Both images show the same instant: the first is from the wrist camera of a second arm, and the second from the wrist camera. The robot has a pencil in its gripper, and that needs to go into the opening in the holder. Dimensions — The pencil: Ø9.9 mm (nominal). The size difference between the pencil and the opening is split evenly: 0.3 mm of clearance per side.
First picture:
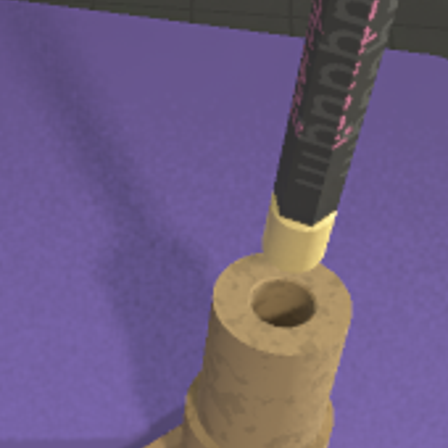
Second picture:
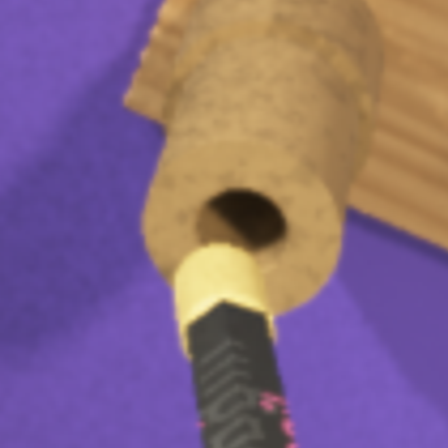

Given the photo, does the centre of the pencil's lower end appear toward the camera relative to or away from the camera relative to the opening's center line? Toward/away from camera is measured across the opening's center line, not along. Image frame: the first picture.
away
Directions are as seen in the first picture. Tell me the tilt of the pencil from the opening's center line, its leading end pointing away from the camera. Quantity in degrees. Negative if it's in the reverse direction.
+12.6
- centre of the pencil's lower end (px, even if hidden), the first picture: [292, 249]
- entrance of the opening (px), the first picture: [282, 301]
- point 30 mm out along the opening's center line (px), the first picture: [312, 163]
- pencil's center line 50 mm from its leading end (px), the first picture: [347, 33]
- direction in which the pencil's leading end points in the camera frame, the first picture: [-0.01, 0.45, 0.89]
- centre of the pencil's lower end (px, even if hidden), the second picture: [218, 283]
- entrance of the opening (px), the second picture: [242, 232]
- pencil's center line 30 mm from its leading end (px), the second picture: [242, 415]
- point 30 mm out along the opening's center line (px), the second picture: [208, 373]
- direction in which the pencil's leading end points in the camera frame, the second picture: [-0.14, -0.57, 0.81]
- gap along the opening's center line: 10.7 mm
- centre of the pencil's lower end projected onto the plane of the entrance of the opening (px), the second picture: [230, 236]
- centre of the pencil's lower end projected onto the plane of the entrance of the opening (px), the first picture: [282, 294]
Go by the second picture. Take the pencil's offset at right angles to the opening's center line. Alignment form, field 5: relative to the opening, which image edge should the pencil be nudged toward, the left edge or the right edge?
Right edge
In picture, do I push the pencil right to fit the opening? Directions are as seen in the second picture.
Yes
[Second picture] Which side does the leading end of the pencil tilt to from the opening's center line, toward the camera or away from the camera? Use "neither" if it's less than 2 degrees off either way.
away
